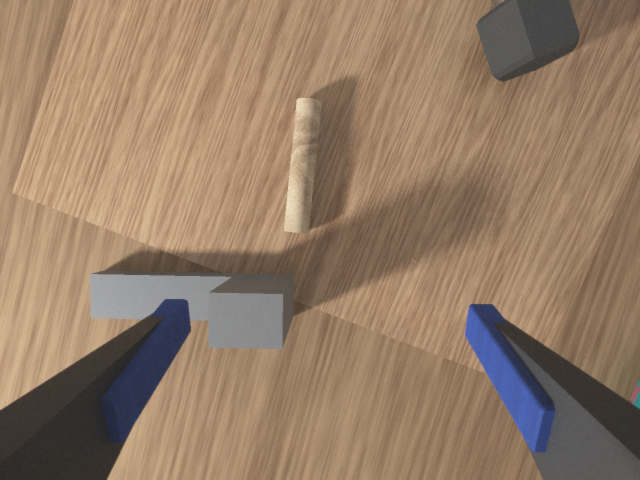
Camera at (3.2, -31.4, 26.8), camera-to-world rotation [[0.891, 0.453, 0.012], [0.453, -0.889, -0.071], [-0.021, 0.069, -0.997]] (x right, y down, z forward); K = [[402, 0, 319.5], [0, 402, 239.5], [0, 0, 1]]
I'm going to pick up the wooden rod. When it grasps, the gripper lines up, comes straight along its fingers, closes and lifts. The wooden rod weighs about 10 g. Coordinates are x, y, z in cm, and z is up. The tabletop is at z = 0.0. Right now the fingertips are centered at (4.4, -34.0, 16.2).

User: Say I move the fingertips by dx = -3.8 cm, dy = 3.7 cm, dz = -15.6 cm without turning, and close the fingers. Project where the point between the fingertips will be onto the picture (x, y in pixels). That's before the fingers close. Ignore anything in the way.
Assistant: (301, 177)

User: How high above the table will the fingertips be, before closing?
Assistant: 0.6 cm

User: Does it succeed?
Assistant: Yes
